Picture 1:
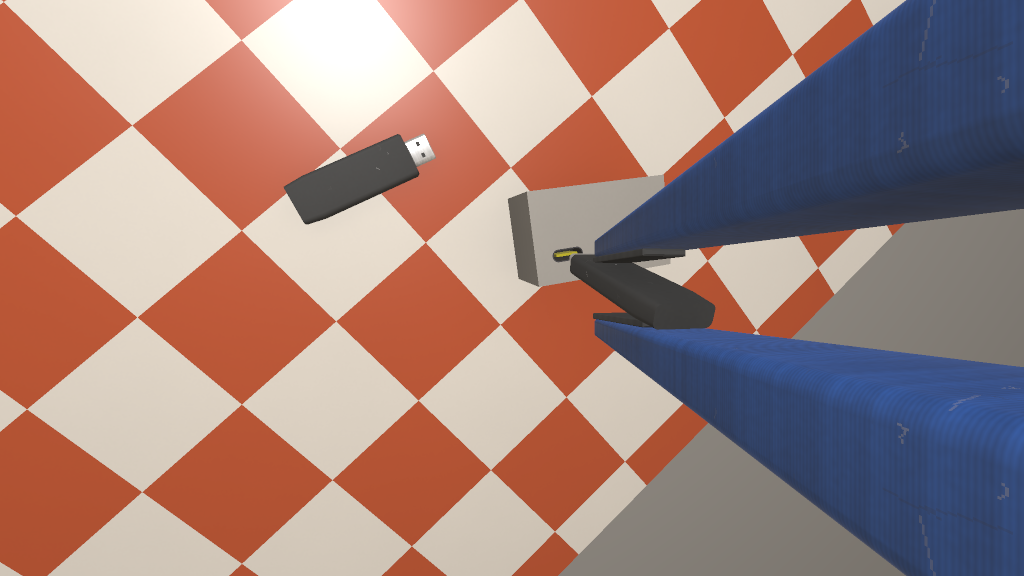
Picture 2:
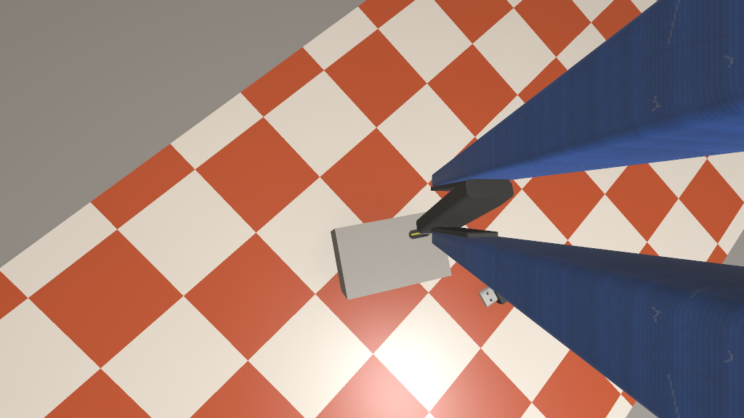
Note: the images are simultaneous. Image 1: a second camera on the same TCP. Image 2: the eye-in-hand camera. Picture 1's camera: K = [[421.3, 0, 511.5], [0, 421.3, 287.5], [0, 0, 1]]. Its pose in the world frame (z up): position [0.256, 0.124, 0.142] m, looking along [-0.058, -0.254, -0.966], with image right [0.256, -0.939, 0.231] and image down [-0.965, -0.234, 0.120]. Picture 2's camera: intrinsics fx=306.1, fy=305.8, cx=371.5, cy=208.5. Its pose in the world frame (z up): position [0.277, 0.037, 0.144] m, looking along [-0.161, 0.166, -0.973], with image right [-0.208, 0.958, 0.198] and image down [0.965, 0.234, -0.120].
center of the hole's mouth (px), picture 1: [567, 254]
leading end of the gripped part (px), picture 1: [583, 257]
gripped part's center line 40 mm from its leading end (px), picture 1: [669, 307]
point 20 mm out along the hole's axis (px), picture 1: [596, 257]
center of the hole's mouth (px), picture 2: [419, 233]
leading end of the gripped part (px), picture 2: [427, 230]
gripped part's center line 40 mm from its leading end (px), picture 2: [480, 194]
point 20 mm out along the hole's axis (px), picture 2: [439, 230]
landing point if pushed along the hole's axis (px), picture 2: [418, 232]
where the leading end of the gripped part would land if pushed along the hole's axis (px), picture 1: [569, 256]

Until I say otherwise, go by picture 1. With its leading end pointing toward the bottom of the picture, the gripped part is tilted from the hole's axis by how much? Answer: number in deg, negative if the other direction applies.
-10

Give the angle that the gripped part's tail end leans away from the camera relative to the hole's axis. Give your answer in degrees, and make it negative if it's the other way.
+3

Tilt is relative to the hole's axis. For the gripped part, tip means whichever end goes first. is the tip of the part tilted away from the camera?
no

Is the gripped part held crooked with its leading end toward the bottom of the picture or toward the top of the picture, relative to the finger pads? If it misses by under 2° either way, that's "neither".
up

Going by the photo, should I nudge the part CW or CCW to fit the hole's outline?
Nudge it 10° CCW.

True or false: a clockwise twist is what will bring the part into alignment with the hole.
False

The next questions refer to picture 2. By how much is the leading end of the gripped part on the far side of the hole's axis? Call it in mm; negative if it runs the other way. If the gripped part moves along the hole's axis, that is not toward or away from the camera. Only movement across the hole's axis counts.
-0.5

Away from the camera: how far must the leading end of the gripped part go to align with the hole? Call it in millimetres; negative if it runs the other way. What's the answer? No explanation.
+0.5
